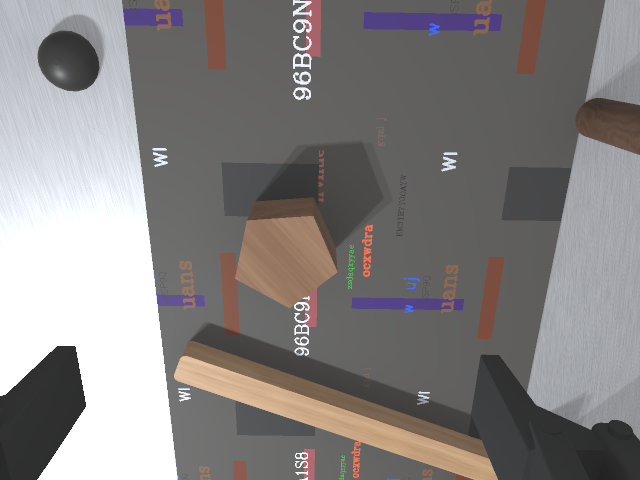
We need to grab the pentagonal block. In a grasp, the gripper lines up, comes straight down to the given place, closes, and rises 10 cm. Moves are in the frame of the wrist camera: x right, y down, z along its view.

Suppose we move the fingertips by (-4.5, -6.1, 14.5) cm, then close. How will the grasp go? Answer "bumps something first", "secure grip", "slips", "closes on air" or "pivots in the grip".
bumps something first

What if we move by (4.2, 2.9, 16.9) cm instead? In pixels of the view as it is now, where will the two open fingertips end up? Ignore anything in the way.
(279, 349) and (457, 353)

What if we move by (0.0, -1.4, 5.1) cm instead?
(145, 304) and (434, 310)

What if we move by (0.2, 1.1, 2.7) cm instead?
(127, 388) and (456, 395)

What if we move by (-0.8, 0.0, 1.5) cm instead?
(78, 363) and (434, 371)

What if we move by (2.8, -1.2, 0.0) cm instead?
(183, 333) and (577, 341)

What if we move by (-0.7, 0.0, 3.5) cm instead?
(110, 349) and (425, 356)

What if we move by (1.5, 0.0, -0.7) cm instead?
(126, 384) and (540, 392)
